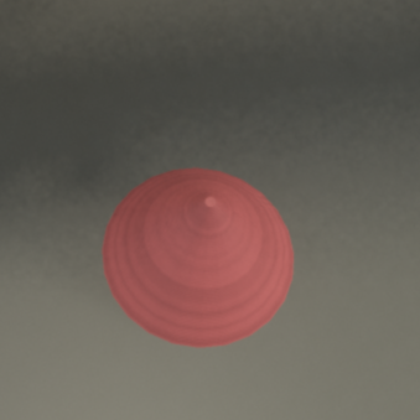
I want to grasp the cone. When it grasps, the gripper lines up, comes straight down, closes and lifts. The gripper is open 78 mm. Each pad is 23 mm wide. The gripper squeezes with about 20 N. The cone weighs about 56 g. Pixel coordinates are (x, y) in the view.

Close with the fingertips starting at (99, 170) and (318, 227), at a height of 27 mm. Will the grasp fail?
Yes.
